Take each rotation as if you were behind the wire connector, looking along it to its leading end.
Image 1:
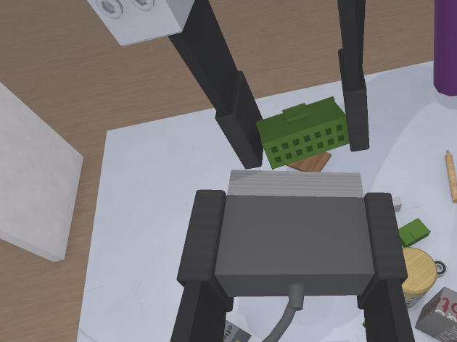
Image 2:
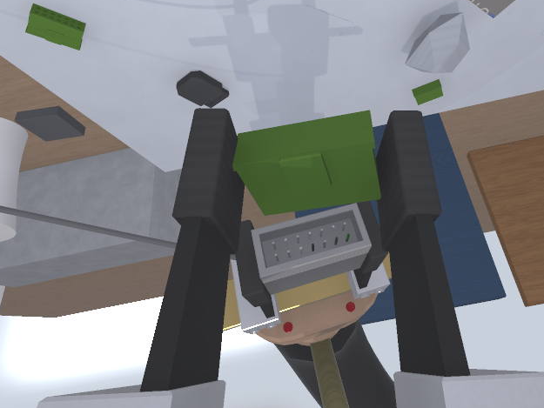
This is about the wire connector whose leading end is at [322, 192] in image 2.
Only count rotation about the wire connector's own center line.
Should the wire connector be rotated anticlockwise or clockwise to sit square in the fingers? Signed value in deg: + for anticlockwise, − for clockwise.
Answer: 2
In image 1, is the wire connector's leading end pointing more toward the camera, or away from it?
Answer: toward
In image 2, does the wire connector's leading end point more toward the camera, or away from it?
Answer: away
